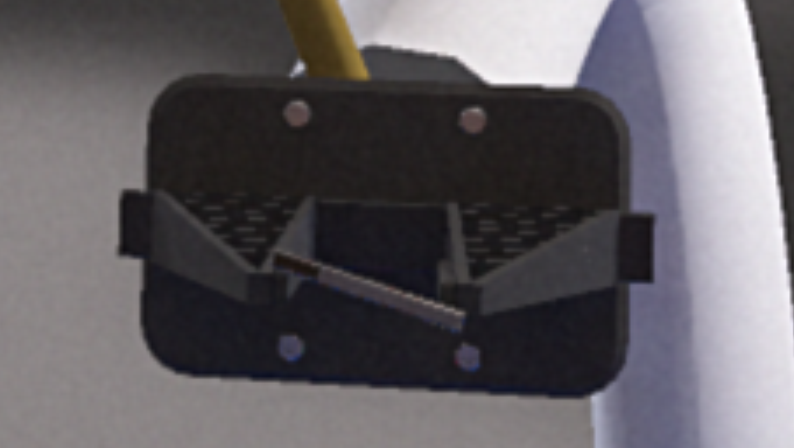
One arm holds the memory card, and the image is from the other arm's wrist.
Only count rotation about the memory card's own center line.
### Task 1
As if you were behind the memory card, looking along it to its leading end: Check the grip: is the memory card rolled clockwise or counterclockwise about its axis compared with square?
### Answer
counterclockwise
